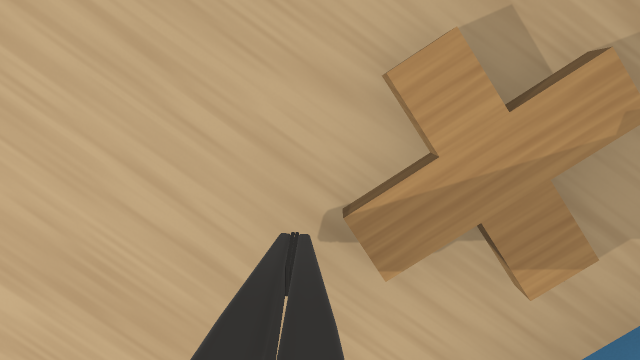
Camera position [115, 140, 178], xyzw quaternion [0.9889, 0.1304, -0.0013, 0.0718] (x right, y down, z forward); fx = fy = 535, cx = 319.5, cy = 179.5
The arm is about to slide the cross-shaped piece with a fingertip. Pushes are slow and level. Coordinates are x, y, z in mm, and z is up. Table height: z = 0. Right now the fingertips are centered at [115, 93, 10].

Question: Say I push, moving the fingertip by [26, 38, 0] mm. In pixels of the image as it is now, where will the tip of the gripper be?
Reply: [405, 153]

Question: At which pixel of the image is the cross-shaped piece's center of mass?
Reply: [487, 165]

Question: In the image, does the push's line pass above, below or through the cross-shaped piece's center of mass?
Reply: Above it

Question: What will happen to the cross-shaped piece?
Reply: It slides, and turns clockwise by about 15° (seen from above).
